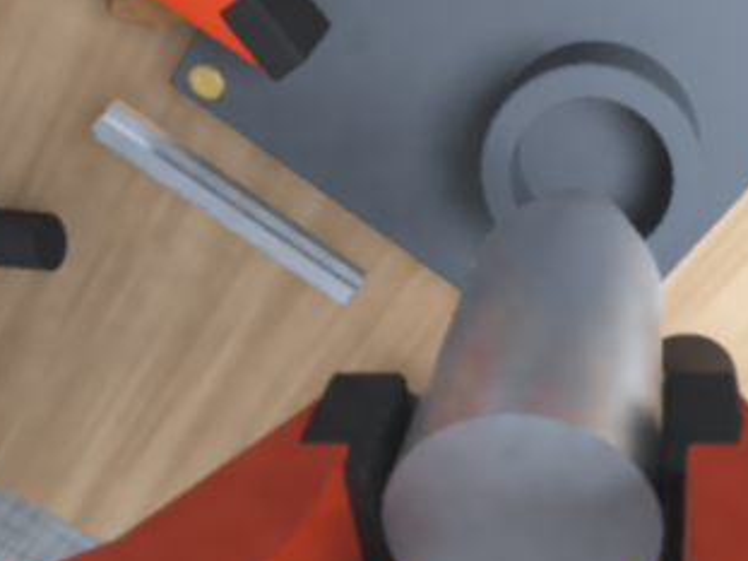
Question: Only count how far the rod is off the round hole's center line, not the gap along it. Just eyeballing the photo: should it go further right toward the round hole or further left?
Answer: It should go further right.
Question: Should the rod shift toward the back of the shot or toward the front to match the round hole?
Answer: Toward the back
